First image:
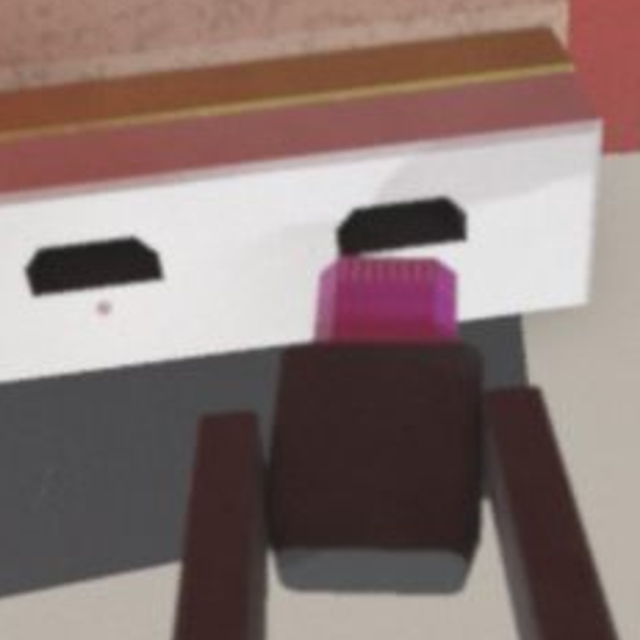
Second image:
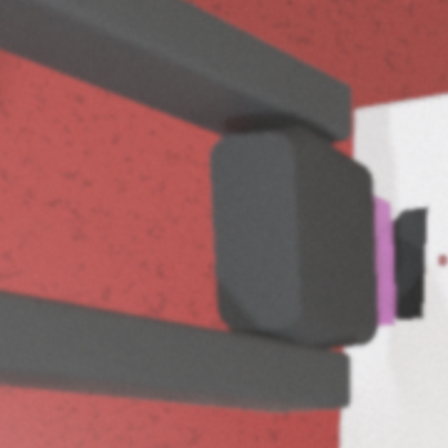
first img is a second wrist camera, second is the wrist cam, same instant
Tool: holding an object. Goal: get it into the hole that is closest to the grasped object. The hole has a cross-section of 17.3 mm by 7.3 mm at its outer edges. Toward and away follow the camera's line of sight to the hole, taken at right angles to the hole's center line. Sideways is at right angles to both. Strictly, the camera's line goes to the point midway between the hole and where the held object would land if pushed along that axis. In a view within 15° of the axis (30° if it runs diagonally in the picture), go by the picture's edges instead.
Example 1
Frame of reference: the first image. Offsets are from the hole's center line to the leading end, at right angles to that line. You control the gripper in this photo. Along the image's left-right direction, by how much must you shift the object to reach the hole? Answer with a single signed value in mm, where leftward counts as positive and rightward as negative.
-3 mm
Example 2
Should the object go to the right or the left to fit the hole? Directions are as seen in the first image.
It should go to the right.
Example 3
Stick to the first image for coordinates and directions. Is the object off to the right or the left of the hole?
It's off to the left.
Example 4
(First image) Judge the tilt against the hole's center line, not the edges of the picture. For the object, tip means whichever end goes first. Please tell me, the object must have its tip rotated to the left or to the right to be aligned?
To the left.
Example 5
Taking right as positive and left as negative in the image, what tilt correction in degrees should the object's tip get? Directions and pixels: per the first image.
-14.0°
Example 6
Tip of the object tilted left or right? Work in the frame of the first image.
Right
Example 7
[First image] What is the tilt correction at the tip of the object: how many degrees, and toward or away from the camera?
11.3° away from the camera
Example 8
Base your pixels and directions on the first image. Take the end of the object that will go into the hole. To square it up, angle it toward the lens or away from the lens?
Away from the lens
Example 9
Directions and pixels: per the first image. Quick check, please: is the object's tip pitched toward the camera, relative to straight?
Yes
